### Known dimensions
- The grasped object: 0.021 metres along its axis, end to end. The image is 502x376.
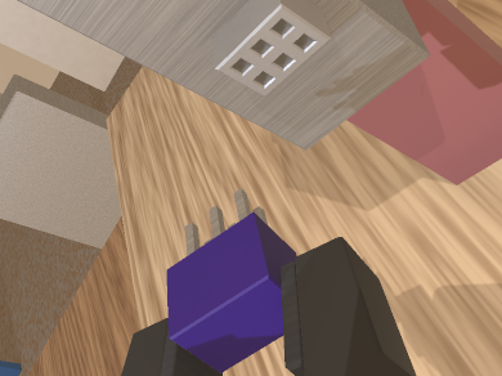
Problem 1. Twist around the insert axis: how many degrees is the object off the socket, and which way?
15°, clockwise
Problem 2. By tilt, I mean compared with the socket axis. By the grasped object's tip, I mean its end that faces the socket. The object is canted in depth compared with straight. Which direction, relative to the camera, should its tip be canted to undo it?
Toward the camera
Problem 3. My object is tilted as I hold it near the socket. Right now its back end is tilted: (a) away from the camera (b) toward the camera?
b
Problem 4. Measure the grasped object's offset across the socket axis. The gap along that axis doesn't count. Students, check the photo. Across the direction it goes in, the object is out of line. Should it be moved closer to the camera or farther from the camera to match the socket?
Closer
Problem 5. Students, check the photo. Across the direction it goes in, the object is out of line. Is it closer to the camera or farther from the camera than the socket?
Farther
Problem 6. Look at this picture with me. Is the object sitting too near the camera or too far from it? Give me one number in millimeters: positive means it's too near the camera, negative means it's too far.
-17.3 mm
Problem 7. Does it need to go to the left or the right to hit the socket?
right
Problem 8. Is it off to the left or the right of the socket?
left
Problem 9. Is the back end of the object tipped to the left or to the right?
right
